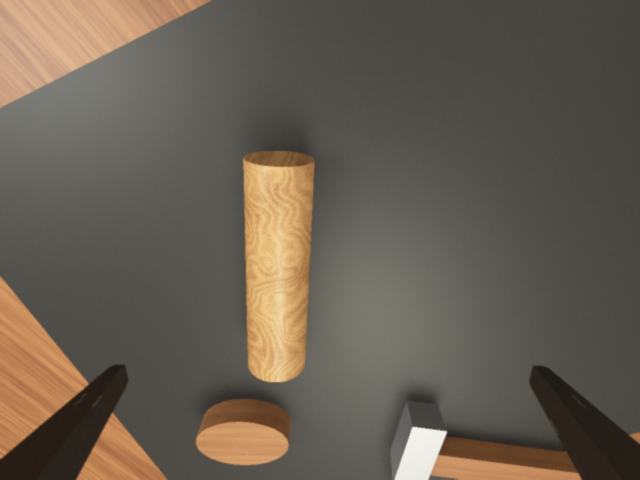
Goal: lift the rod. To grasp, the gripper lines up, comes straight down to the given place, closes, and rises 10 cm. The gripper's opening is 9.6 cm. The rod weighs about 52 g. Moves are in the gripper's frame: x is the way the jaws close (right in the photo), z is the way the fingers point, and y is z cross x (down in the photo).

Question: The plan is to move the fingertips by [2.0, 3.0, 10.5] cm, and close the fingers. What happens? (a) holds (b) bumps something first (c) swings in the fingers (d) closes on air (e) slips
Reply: b

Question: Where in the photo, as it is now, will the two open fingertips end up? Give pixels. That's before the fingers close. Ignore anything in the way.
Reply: [271, 272] and [465, 272]

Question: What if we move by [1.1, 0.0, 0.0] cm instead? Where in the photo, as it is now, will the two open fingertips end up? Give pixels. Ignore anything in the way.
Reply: [171, 372] and [576, 373]

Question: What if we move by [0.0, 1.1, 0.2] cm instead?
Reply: [141, 399] and [519, 401]
